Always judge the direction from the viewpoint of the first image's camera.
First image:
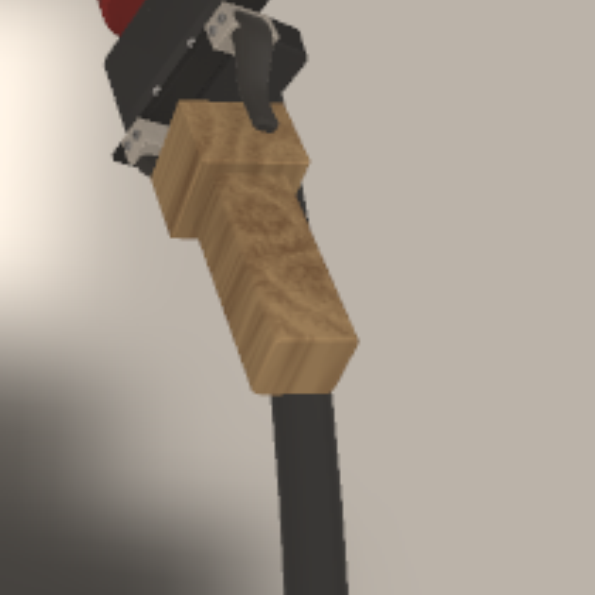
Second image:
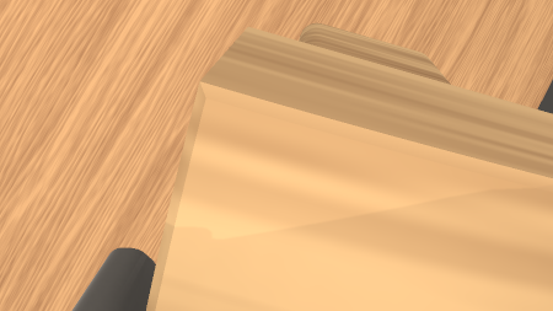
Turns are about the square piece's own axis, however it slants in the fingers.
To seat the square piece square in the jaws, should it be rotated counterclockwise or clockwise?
Clockwise
